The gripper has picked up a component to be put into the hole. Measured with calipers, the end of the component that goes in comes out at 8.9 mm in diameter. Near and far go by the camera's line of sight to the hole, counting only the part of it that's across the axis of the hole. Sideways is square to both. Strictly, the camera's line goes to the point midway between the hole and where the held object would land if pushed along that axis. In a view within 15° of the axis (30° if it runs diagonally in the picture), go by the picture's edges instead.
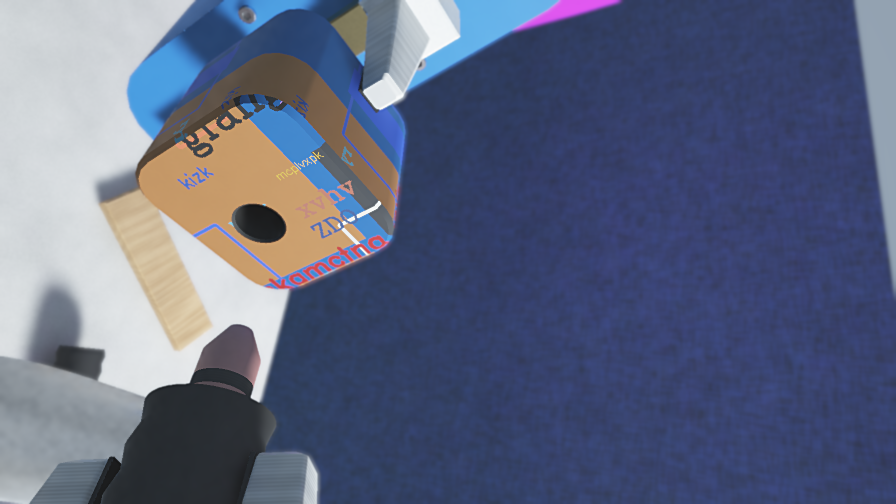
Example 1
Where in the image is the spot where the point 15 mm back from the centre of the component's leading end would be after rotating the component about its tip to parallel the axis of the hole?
(211, 416)
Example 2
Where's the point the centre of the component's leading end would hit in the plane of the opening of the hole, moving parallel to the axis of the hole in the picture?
(280, 214)
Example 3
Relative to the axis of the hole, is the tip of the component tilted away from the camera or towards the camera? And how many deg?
2° towards
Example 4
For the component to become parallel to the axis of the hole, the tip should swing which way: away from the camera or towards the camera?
Away
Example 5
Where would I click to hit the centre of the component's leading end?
(240, 331)
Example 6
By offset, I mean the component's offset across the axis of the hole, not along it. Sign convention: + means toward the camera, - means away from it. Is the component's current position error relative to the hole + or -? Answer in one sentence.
The error is +.
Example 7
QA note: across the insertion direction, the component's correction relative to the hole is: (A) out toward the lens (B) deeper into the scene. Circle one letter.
B
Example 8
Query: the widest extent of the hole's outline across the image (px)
51
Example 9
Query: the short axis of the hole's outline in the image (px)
34
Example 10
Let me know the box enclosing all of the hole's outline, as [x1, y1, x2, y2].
[234, 205, 283, 241]
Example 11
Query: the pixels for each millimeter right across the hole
5.3
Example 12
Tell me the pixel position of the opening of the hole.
(259, 224)
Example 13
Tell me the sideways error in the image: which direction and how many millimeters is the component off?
Right, 3.1 mm
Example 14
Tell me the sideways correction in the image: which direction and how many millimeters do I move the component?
Left, 3.1 mm
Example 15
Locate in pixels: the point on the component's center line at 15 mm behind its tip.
(210, 418)
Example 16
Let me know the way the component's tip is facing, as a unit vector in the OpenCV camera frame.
[0.03, -0.73, 0.68]
